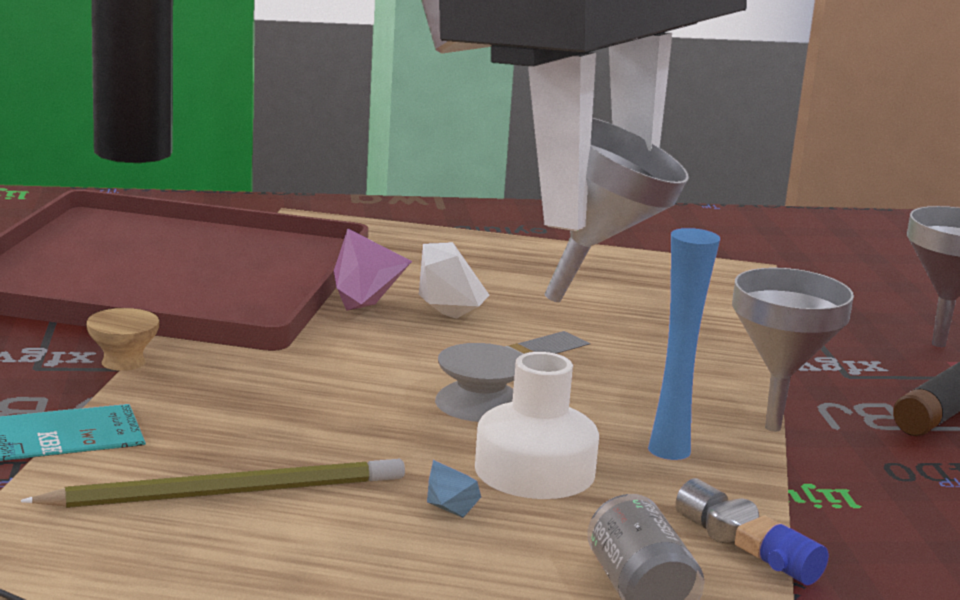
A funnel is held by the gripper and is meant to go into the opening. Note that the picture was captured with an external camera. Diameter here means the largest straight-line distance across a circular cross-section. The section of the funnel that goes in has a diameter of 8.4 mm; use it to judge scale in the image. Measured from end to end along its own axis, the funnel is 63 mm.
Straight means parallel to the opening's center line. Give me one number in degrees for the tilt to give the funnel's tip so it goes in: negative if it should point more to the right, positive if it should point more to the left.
-20°

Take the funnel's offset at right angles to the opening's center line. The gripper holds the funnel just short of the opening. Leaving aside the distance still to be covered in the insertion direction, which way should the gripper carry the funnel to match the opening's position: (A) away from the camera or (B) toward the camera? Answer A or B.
A

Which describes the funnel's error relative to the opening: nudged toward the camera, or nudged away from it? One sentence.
It's nudged toward the camera.

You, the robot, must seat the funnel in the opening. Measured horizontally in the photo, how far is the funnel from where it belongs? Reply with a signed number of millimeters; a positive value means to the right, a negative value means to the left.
+0.9 mm

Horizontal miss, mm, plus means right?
0.9 mm

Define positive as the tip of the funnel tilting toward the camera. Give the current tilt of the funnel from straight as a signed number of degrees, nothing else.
-2

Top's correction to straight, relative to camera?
2° away from the camera.
